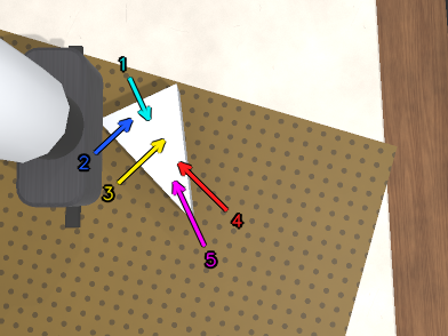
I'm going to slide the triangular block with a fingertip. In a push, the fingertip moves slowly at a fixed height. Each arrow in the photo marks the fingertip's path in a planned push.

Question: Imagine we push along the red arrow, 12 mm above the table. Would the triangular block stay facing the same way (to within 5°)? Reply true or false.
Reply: false
